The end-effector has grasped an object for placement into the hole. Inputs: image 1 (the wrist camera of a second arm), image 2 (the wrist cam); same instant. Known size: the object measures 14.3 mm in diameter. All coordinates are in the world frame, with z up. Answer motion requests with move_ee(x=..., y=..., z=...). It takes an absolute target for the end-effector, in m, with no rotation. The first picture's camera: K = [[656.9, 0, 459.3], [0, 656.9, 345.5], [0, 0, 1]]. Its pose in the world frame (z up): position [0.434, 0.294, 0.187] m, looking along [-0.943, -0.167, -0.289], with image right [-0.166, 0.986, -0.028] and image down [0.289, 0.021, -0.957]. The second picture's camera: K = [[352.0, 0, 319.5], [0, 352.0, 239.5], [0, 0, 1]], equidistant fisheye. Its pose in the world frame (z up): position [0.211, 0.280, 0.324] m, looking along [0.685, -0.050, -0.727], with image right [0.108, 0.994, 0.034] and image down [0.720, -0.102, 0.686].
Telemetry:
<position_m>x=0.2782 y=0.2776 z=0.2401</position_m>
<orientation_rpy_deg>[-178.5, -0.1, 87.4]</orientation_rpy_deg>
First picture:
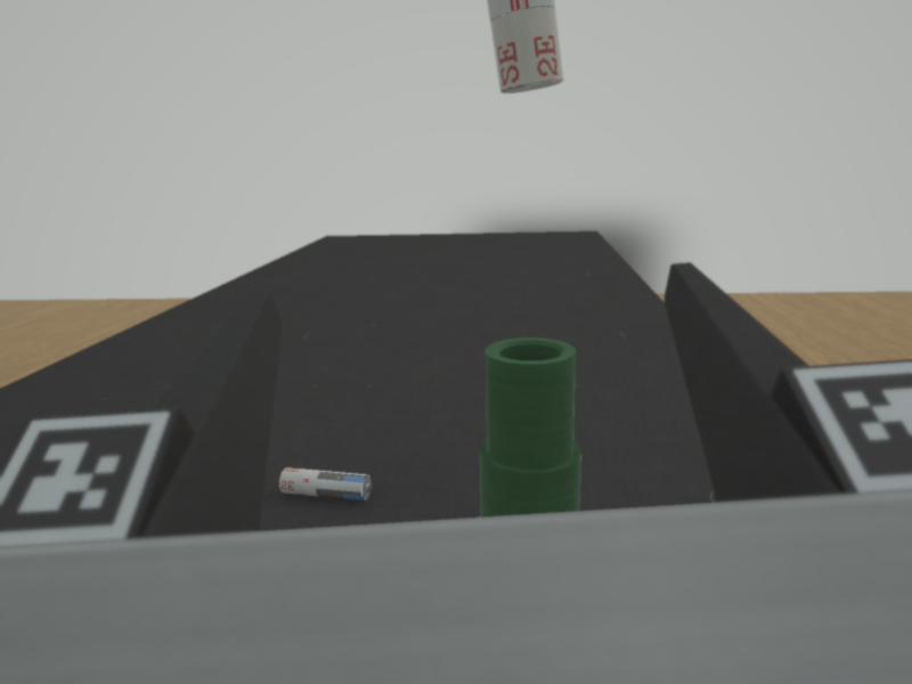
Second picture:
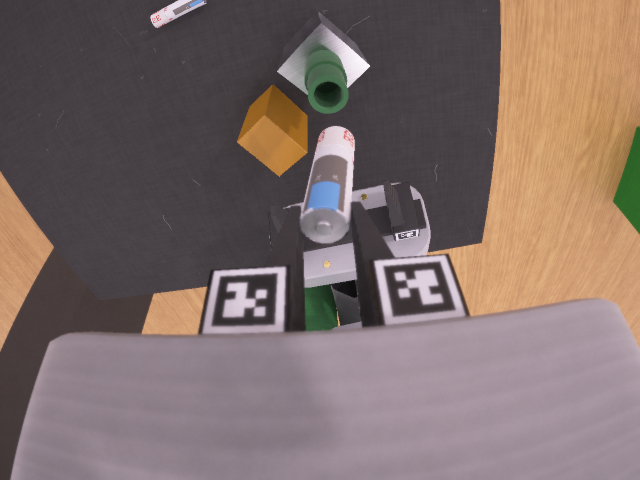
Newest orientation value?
[-178.5, -0.1, 87.4]

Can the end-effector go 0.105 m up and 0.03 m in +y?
move_ee(x=0.2782, y=0.3076, z=0.3451)

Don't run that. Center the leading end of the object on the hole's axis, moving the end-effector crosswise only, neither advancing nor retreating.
move_ee(x=0.2805, y=0.2775, z=0.2401)
